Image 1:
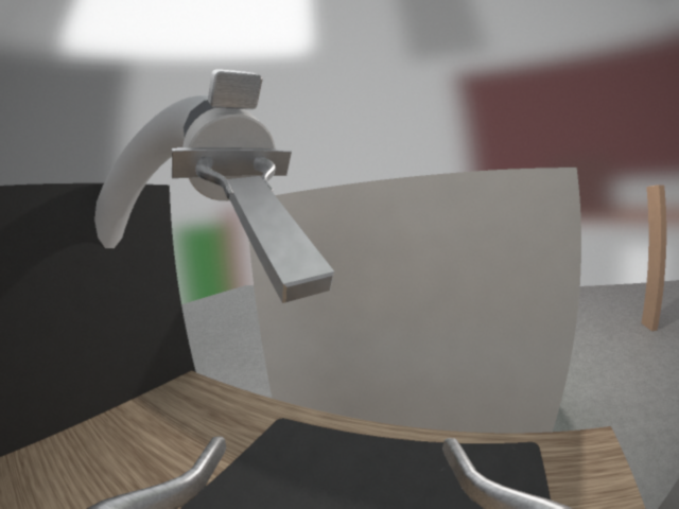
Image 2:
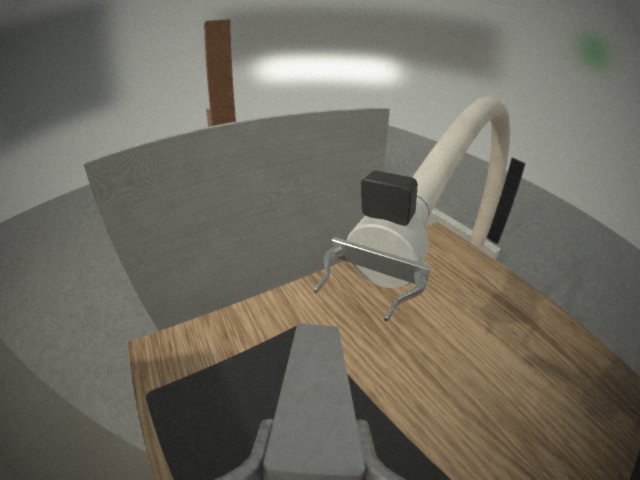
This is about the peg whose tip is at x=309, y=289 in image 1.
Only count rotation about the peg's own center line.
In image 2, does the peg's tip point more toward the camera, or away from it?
Away
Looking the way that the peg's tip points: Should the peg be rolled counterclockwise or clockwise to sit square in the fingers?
Counterclockwise
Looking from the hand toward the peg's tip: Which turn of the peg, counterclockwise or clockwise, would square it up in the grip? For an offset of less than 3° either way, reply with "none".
Counterclockwise
